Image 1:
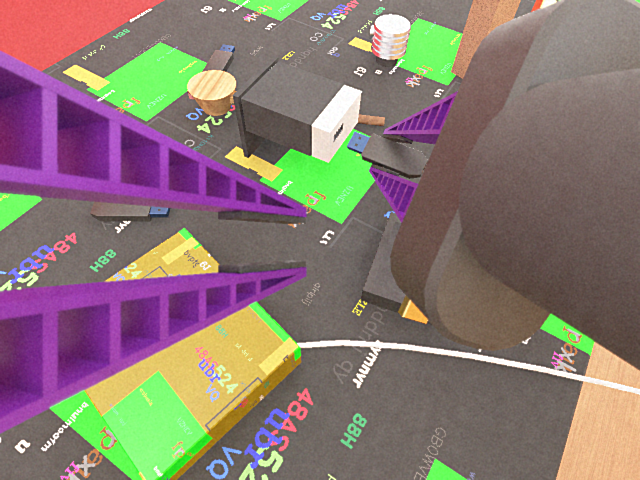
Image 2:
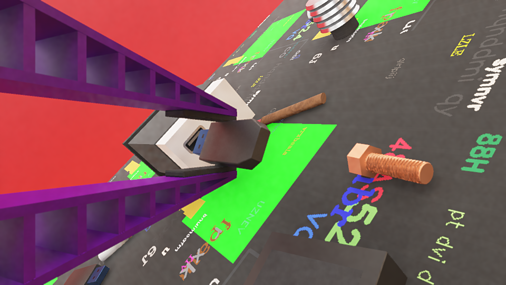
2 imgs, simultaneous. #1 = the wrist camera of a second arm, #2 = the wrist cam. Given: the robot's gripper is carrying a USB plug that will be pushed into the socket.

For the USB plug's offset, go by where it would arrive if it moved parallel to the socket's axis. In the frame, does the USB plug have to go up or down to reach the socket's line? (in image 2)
It has to go up in the frame.

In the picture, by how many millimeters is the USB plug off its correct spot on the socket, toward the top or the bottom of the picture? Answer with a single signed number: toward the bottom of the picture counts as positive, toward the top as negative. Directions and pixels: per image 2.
+1.7 mm

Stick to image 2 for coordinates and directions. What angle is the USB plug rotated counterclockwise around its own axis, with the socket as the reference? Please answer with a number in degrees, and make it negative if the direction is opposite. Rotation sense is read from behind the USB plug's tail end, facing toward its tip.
23

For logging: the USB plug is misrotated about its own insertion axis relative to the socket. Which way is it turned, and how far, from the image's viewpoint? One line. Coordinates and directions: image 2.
counterclockwise 23 degrees

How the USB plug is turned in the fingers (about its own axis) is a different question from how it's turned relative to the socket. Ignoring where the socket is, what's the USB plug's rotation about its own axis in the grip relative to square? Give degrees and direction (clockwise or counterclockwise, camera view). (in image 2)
20° clockwise

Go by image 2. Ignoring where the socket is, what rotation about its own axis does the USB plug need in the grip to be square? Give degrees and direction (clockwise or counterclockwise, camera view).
20° counterclockwise

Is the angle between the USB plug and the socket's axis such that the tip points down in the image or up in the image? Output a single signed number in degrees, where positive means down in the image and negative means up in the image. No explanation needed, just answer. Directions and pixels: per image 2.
0

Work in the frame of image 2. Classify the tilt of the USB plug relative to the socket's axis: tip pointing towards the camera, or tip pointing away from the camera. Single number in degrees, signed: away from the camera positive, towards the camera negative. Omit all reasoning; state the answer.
2

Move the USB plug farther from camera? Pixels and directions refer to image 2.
Yes

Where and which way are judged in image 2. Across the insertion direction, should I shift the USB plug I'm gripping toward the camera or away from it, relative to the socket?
I should shift it away from the camera.
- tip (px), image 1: (350, 140)
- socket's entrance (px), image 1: (338, 132)
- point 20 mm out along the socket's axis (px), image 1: (364, 142)
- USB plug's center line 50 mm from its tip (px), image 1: (419, 167)
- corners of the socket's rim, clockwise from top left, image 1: (342, 124), (342, 130), (333, 141), (334, 135)
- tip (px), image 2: (200, 142)
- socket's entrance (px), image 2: (196, 139)
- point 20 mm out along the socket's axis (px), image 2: (214, 139)
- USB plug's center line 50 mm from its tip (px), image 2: (256, 144)
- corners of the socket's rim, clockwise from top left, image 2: (200, 126), (207, 133), (192, 152), (184, 145)
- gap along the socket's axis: 11.1 mm
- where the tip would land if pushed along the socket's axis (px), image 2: (191, 142)
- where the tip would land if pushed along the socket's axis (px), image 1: (336, 134)

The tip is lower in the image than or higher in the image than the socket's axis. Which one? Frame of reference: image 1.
lower

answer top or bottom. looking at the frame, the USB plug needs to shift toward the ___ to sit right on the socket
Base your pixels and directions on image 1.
top
